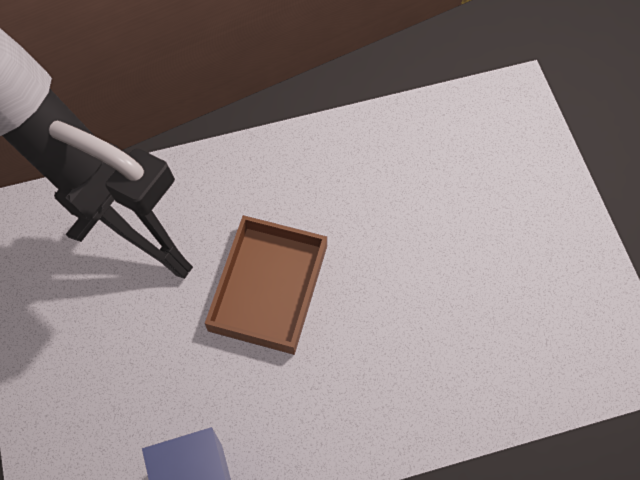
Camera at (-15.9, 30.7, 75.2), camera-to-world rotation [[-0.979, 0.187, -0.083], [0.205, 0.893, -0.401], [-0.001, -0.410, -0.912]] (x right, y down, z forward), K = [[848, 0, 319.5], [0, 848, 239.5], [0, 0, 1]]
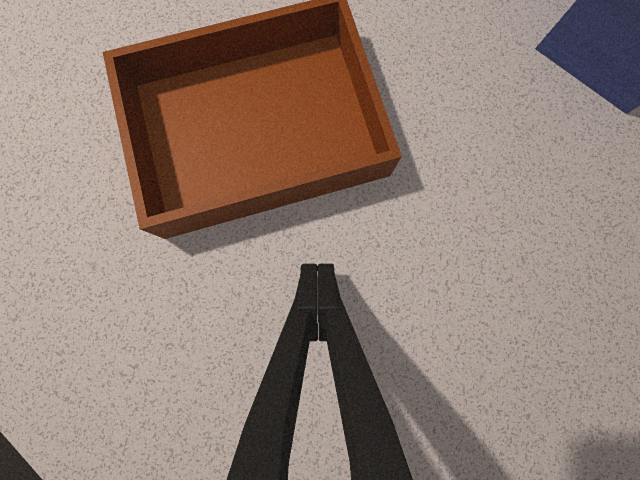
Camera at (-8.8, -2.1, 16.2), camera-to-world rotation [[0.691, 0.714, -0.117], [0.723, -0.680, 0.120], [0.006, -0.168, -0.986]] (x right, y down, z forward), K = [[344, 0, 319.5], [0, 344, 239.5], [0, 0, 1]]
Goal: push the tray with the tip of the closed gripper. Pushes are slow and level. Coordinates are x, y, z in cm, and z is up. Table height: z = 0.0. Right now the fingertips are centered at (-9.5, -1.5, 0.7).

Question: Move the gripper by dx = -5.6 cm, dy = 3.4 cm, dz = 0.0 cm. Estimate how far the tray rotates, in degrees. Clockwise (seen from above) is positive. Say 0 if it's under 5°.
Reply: -9

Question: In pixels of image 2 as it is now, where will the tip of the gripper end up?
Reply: (288, 144)

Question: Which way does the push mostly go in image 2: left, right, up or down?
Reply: up

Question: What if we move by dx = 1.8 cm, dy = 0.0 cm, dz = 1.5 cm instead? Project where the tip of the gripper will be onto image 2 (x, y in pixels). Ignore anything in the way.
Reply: (349, 309)

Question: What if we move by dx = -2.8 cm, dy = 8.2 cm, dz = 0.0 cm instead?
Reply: (400, 119)
